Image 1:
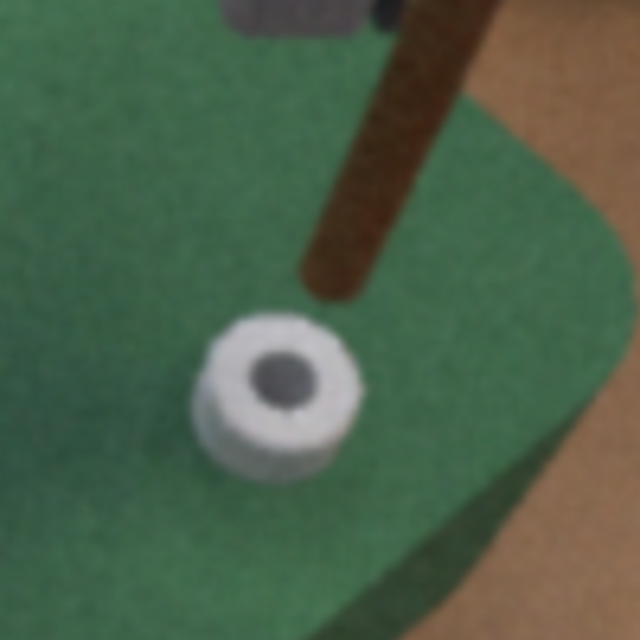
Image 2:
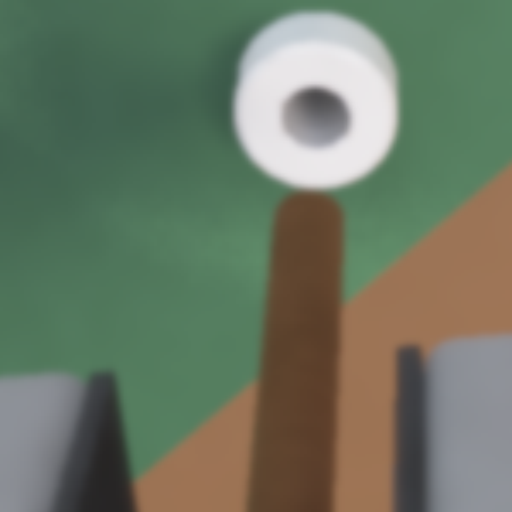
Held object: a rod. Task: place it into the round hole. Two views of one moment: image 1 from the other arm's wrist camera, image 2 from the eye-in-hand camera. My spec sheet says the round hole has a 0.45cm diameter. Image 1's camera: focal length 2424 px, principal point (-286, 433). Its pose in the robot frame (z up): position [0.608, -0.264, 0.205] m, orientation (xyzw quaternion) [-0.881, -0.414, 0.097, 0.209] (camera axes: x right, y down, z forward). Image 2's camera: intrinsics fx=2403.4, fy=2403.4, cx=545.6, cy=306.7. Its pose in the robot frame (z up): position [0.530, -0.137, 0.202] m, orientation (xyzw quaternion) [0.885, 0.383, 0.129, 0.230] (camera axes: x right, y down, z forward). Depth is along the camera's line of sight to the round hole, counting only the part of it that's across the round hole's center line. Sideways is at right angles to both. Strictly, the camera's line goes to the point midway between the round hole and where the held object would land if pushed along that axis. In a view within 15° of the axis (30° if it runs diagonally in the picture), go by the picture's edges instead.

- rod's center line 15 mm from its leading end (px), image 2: (300, 352)

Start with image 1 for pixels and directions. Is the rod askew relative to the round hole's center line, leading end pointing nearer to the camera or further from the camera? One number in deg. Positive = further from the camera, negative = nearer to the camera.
0

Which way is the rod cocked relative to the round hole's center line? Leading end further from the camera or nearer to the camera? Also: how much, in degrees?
0°
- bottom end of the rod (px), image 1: (331, 277)
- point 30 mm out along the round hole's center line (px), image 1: (400, 124)
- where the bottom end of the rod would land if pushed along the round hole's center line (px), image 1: (284, 380)
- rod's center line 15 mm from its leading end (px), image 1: (393, 140)
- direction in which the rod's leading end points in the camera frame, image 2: [-0.05, -0.51, 0.86]
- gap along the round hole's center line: 13.4 mm
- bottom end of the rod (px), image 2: (309, 219)
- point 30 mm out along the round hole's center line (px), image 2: (298, 368)
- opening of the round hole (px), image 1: (283, 380)
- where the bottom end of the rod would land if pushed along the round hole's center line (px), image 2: (316, 119)
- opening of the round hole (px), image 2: (315, 119)
